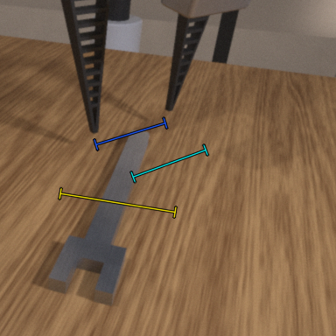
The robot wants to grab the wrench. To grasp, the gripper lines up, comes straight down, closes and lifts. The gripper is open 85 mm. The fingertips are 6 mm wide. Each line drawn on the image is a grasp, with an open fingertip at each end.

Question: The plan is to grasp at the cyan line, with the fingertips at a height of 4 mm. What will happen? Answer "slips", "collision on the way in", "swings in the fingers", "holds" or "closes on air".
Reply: collision on the way in
